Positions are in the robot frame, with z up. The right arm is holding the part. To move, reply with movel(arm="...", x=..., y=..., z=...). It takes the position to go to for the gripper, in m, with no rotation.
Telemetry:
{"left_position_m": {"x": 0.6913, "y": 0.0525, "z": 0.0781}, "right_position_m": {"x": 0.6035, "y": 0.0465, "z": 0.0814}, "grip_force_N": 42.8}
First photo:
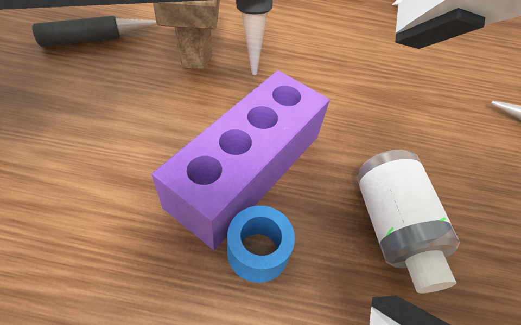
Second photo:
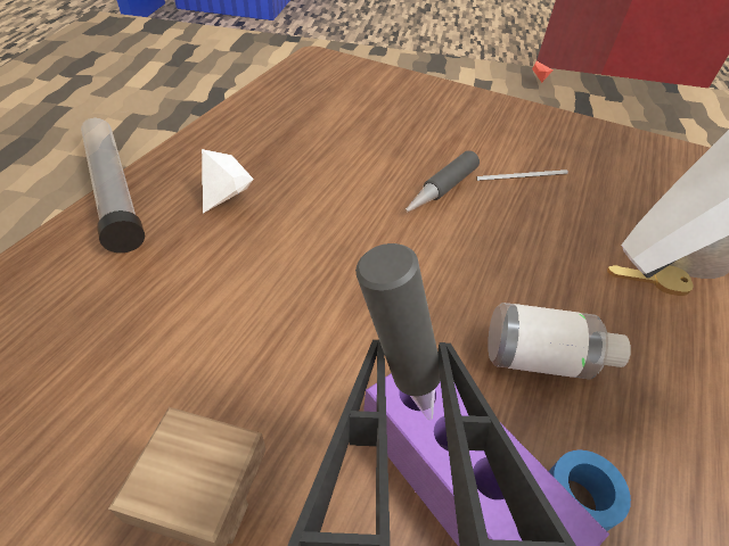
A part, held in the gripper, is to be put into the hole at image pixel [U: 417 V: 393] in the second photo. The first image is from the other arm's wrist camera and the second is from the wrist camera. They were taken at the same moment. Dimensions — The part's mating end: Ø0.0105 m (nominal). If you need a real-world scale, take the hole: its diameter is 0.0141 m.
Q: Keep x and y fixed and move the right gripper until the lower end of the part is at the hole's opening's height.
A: movel(arm="right", x=0.6035, y=0.0465, z=0.0653)
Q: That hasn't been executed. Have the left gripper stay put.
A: movel(arm="left", x=0.6913, y=0.0525, z=0.0781)
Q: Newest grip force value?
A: 42.8 N
